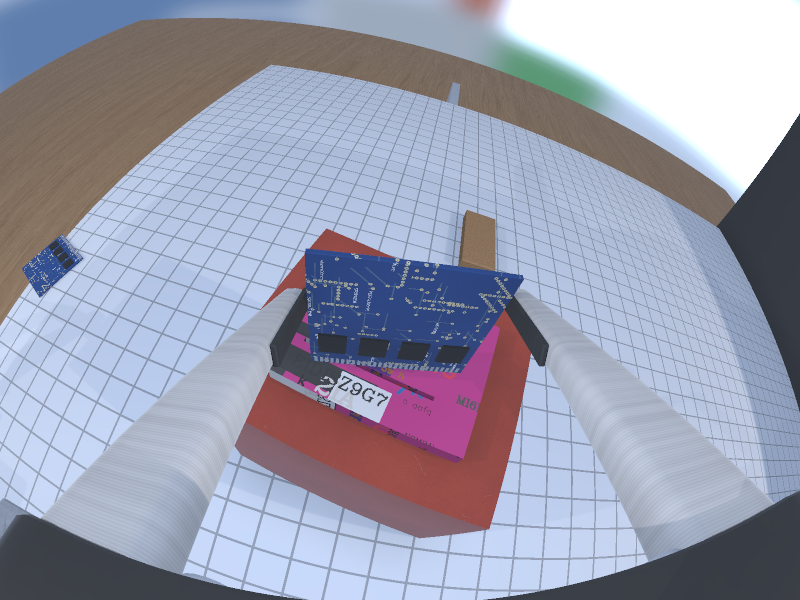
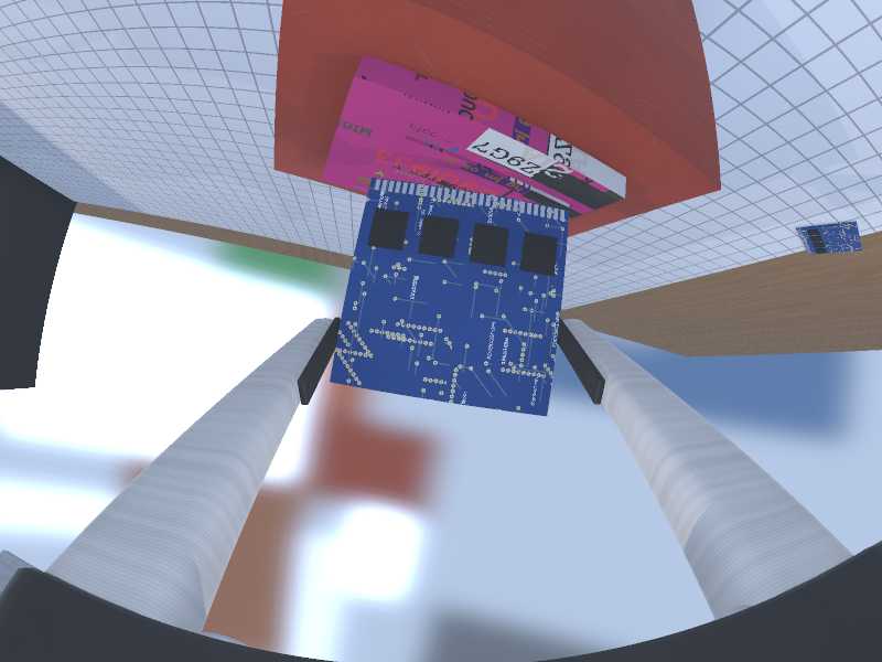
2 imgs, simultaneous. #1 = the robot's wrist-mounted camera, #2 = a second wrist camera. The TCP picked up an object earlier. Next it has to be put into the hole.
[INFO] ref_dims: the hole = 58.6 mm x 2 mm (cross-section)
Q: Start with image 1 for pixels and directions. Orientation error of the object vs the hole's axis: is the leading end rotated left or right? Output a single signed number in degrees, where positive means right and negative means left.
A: 2

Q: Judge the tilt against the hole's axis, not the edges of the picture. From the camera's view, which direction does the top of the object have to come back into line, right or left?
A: Right

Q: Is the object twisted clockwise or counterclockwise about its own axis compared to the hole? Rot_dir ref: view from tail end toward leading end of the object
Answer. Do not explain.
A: Counterclockwise

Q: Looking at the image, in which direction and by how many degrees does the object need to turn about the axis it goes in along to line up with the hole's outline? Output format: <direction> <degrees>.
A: clockwise 21

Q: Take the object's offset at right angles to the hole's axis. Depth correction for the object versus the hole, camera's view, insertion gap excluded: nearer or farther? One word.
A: farther

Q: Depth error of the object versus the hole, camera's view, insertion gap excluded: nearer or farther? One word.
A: nearer

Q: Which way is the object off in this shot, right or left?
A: It's off to the right.

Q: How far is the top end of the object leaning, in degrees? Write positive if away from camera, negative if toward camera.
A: -2°

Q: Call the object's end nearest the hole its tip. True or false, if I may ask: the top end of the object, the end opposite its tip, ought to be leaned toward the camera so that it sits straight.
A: False
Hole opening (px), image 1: (368, 369)
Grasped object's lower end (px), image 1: (387, 366)
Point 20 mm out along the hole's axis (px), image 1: (376, 344)
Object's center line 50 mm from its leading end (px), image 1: (413, 285)
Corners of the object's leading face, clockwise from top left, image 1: (313, 357), (457, 369), (458, 373), (313, 360)
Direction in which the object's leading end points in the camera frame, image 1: [-0.17, 0.59, 0.79]
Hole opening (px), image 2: (496, 172)
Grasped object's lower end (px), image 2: (471, 192)
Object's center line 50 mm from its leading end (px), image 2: (444, 366)
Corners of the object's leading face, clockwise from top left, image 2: (374, 177), (566, 209), (564, 211), (375, 180)
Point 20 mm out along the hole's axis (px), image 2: (484, 232)
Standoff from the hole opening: 0.010 m
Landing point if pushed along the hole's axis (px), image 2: (477, 163)
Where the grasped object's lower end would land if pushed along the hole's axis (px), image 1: (382, 377)
